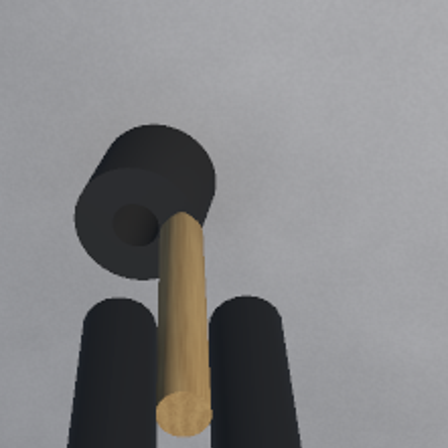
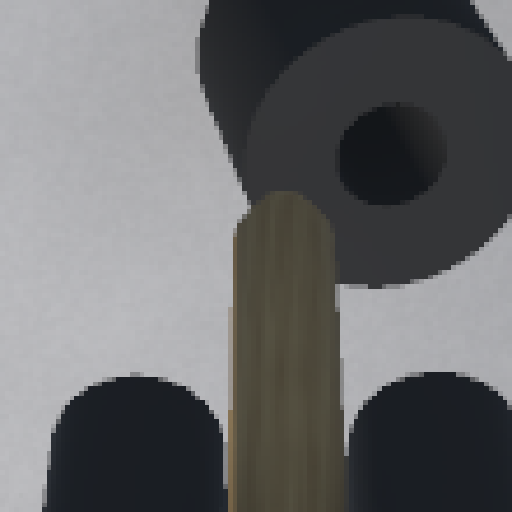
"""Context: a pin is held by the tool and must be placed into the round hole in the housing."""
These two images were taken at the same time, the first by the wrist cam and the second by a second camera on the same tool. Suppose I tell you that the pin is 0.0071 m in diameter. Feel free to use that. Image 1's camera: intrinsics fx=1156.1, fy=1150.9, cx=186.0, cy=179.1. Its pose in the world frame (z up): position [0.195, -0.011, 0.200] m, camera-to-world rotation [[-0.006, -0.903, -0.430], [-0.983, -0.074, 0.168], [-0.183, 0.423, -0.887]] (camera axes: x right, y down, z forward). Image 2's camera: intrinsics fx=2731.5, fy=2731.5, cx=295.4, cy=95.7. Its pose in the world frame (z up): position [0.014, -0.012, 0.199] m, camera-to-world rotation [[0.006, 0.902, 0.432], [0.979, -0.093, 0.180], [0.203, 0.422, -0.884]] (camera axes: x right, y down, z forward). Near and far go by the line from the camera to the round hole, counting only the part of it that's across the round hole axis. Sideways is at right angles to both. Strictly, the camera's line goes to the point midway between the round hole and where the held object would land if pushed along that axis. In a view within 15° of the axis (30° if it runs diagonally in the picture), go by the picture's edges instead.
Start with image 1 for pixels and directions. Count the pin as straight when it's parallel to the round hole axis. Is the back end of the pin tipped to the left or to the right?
right
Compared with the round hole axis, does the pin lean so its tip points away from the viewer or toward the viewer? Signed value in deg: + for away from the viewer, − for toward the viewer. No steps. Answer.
4
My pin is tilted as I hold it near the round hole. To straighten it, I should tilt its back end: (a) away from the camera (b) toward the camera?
a
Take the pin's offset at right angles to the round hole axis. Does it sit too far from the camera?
No.
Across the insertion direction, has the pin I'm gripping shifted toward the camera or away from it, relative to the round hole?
It has shifted toward the camera.
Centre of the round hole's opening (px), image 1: [135, 225]
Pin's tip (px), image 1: [181, 222]
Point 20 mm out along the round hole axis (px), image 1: [107, 283]
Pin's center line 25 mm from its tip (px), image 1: [182, 300]
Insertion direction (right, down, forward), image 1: [0.18, -0.42, 0.89]
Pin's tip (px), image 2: [283, 214]
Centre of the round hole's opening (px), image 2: [392, 155]
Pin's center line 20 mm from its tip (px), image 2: [285, 360]
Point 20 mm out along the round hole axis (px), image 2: [463, 289]
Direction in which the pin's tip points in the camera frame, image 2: [-0.01, -0.43, 0.90]
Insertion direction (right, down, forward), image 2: [-0.20, -0.42, 0.88]
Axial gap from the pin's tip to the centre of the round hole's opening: 0.25 cm
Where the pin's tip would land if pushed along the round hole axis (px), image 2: [276, 198]
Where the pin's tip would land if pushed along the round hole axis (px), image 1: [184, 216]
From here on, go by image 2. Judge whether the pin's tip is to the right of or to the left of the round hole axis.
Left
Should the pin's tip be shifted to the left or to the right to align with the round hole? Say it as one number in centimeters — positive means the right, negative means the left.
0.88
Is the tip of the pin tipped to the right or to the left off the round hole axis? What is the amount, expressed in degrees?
10° right
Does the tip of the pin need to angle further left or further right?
Further left
